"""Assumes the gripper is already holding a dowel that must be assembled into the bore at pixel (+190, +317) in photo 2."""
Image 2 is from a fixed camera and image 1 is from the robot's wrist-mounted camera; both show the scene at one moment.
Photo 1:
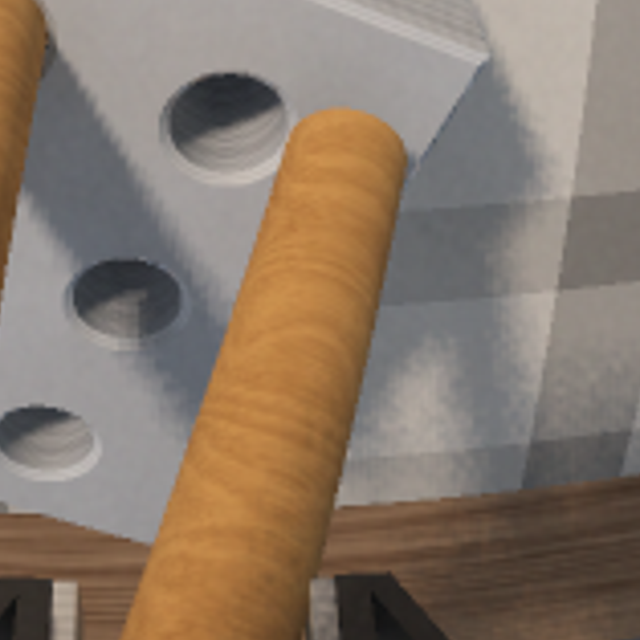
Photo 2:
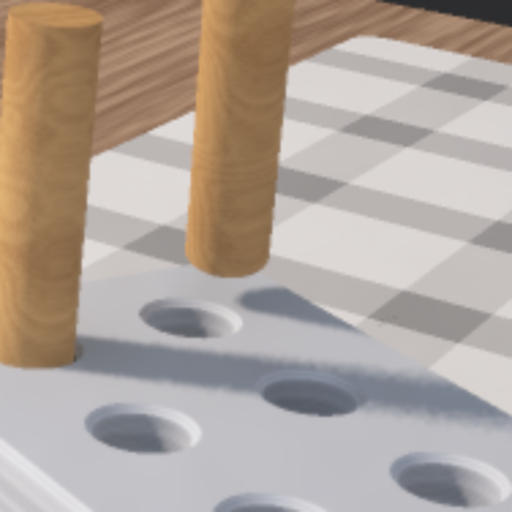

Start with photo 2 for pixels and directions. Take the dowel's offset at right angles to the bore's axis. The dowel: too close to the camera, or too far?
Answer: Too far

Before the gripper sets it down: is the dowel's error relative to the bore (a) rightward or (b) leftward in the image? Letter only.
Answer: a

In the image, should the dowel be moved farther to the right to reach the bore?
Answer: No

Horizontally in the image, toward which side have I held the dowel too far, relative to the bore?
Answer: The right.

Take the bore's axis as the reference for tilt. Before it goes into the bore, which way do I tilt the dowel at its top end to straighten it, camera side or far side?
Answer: Far side
